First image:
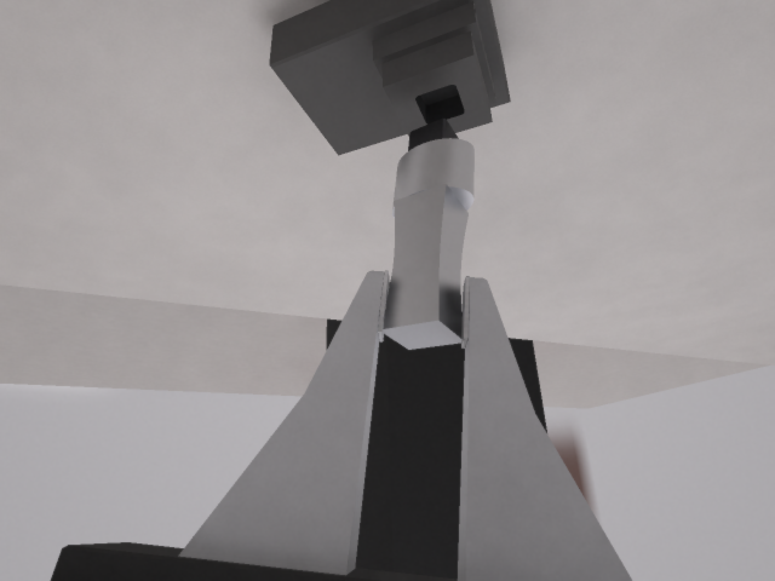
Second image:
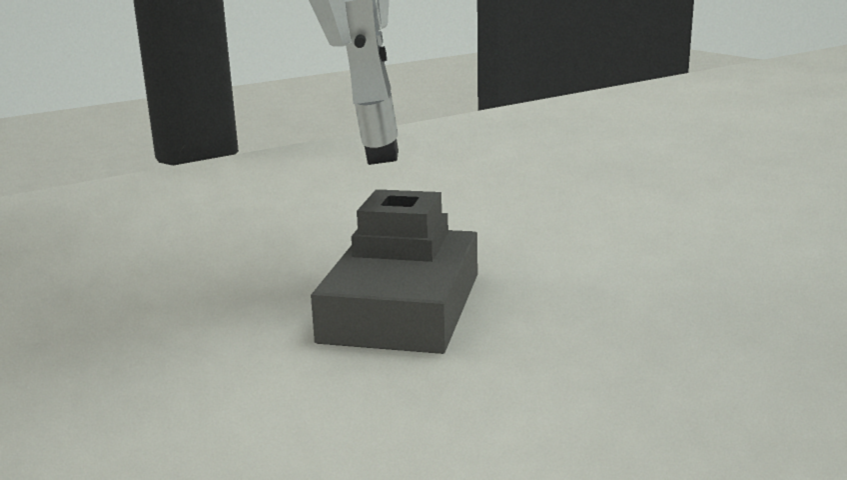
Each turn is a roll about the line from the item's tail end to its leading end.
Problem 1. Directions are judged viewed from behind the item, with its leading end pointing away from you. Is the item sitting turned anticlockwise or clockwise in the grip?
Anticlockwise
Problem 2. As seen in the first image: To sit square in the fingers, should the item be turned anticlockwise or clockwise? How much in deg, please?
31° clockwise
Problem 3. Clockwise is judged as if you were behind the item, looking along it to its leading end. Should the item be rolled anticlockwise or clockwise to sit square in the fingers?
Clockwise
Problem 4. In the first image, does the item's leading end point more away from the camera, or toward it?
Away
